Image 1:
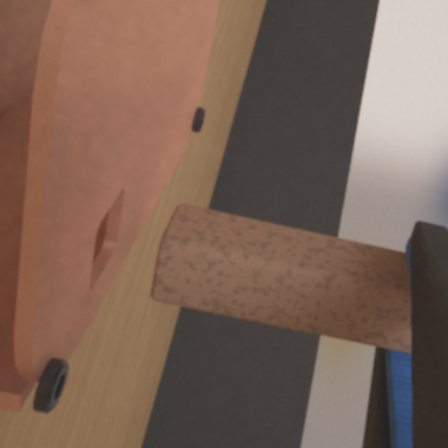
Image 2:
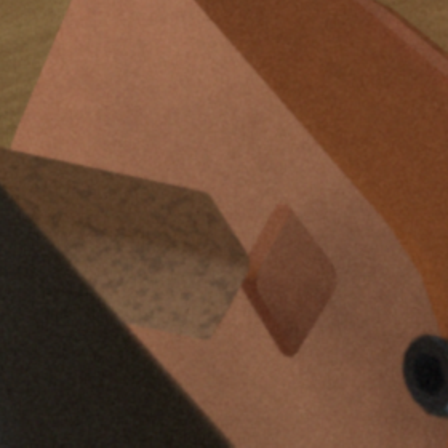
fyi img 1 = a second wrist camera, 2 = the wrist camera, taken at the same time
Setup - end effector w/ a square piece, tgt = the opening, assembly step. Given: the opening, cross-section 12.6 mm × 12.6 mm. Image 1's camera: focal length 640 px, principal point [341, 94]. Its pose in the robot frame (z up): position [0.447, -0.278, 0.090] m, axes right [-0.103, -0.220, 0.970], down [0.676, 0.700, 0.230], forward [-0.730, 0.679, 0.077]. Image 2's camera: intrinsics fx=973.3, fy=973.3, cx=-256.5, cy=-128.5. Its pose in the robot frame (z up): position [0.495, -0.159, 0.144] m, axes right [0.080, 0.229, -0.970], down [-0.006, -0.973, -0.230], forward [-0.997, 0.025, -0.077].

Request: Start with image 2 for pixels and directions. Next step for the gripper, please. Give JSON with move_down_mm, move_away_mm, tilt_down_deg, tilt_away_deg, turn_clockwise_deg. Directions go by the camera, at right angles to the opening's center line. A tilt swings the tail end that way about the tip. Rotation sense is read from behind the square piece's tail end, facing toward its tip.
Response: {"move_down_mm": -0.3, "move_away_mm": 0.0, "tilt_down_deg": 0, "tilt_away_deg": 0, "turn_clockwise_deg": 0}
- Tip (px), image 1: [163, 249]
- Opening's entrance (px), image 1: [107, 238]
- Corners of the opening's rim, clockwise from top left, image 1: [125, 184], [116, 247], [88, 296], [97, 227]
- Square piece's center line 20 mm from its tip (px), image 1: [287, 276]
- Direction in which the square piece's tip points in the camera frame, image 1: [-0.97, -0.23, -0.08]
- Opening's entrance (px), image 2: [285, 277]
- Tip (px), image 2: [209, 264]
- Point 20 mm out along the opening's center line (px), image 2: [115, 241]
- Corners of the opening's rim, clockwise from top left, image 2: [281, 195], [343, 277], [289, 366], [235, 278]
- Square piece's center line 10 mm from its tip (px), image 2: [124, 246]
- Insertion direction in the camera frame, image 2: [0.97, 0.23, 0.08]
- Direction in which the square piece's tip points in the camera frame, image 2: [0.97, 0.23, 0.08]
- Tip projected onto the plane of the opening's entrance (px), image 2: [284, 280]
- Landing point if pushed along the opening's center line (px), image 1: [107, 237]
